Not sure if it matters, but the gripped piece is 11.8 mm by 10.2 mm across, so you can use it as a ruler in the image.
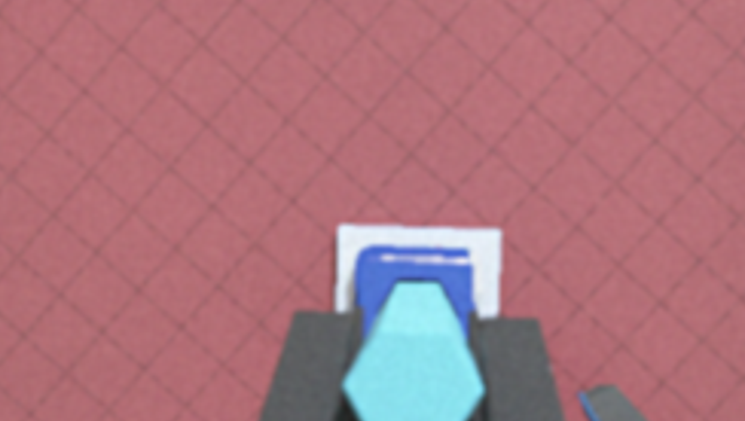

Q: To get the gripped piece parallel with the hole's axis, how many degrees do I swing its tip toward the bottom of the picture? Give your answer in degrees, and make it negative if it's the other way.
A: 0
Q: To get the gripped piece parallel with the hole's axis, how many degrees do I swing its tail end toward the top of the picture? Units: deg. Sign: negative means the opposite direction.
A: 0
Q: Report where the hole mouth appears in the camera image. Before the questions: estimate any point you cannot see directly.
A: [416, 314]
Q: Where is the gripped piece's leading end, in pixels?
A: [416, 318]
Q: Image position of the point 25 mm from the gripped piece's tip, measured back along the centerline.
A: [416, 334]
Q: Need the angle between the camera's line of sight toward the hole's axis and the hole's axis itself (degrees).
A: 4
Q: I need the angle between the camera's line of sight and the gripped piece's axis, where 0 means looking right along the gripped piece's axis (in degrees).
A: 4
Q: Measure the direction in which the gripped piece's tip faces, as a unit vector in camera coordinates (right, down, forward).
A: [0.03, -0.10, 0.99]
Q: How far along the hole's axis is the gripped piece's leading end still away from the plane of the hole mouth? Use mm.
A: Unclear when looking along the axis: probably 0 to 14 mm. A look from the side would settle it.
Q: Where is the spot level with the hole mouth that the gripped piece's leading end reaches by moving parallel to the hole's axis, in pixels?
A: [417, 314]
